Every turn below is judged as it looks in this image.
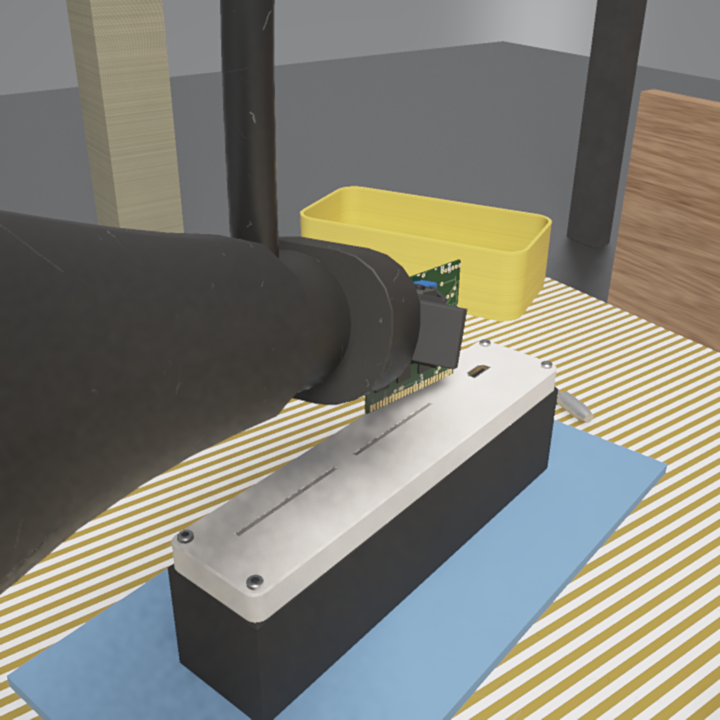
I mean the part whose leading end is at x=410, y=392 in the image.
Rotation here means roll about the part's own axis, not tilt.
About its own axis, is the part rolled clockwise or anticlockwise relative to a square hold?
Clockwise
